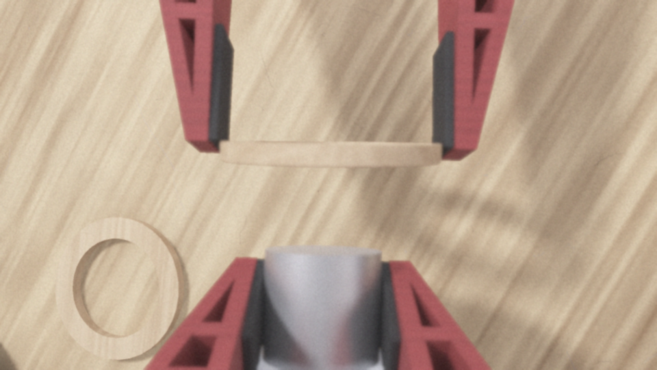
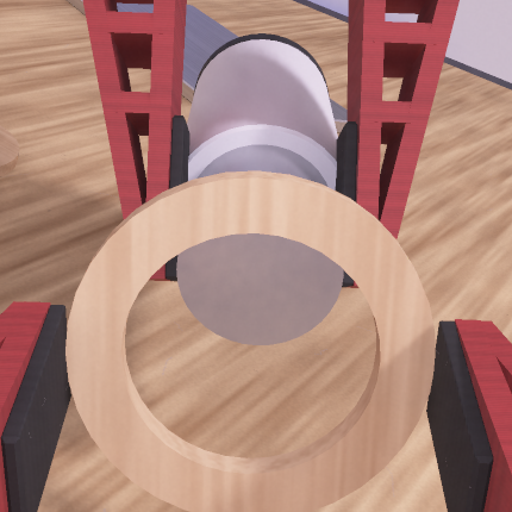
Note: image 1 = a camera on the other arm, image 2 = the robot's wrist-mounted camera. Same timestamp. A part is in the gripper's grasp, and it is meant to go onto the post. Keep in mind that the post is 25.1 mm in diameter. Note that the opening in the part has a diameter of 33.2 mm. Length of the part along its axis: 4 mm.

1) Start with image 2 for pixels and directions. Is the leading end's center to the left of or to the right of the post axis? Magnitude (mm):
left, 1 mm
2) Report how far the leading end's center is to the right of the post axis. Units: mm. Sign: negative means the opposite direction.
-1
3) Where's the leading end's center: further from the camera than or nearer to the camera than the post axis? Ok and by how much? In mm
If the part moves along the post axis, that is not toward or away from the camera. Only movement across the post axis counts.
further, 1 mm
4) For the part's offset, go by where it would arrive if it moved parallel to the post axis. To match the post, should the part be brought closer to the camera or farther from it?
Closer
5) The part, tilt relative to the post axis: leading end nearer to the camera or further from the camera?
further
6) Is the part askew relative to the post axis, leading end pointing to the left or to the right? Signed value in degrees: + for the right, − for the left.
-1
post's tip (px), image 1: [323, 249]
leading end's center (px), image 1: [330, 161]
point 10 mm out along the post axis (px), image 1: [324, 203]
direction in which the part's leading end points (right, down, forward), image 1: [-0.01, 1.00, 0.09]
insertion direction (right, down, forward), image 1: [-0.02, 1.00, -0.03]
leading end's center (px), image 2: [250, 344]
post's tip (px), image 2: [260, 272]
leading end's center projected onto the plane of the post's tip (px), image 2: [252, 279]
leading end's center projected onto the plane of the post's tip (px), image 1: [328, 249]
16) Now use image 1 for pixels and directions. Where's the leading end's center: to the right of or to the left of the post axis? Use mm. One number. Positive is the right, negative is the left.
+1
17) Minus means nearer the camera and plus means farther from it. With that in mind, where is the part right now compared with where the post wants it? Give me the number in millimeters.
+1 mm
